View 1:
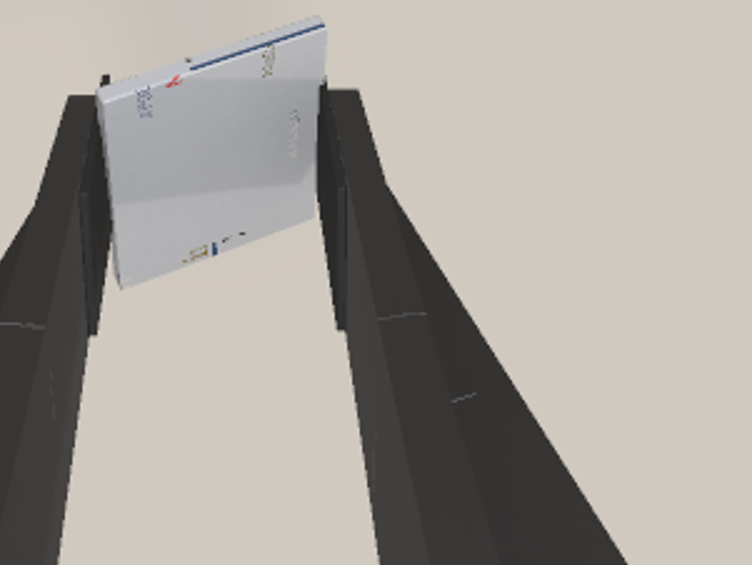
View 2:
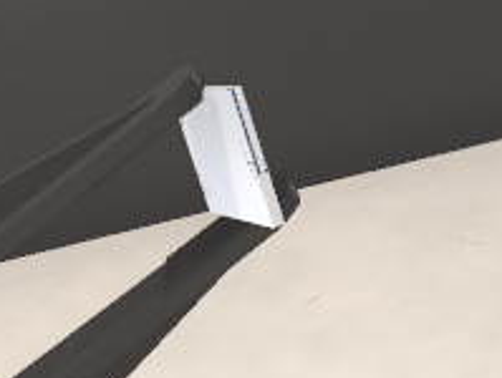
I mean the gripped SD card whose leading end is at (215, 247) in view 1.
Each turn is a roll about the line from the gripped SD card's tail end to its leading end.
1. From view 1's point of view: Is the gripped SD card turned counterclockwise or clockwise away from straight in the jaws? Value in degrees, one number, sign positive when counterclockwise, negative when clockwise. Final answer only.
+23
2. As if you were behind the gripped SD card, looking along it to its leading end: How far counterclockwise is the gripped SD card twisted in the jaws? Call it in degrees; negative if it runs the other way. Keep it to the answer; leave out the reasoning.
+23
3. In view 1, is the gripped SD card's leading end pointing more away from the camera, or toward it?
away
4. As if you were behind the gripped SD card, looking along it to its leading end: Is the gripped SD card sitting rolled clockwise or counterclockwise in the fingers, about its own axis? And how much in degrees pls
counterclockwise, 23 deg
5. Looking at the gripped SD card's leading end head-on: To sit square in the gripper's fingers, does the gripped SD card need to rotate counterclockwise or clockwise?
counterclockwise
